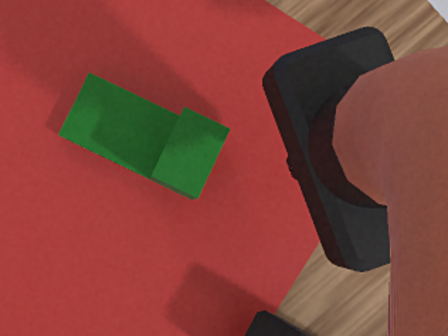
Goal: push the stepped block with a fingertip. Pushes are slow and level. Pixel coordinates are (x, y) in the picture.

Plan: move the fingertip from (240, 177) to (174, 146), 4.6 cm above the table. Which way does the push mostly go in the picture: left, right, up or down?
left

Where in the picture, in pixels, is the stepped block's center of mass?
(165, 146)

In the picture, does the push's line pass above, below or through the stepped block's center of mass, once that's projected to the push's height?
Through it

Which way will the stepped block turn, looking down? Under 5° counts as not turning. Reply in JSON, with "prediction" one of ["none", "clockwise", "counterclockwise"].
{"prediction": "none"}
